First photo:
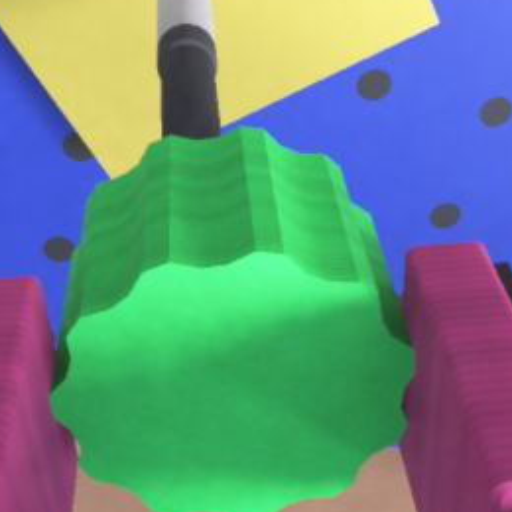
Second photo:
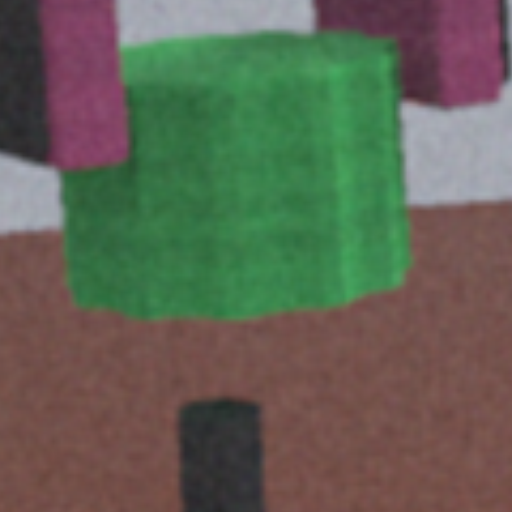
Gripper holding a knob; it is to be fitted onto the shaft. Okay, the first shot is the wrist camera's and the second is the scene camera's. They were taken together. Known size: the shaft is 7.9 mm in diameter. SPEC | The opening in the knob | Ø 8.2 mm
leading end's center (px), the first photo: (224, 259)
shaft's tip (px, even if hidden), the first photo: (195, 201)
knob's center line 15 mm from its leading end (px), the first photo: (232, 355)
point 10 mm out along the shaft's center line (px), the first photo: (198, 254)
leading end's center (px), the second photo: (238, 280)
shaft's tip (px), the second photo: (219, 409)
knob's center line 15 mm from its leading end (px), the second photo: (227, 120)
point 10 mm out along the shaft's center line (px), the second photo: (215, 305)
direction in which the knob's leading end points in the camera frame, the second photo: [0.07, 0.99, 0.13]
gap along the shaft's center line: 12 mm
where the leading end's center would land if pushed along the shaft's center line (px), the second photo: (243, 403)
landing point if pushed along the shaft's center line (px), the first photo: (218, 196)

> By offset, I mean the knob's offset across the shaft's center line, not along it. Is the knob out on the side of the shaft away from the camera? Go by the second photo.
Yes

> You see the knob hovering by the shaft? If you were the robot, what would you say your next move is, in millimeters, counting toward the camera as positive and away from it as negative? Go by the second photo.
+2 mm

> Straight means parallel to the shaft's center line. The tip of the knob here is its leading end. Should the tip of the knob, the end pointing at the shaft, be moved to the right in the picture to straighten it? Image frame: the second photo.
No

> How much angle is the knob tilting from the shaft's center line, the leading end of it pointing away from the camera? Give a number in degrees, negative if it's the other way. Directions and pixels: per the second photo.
-2
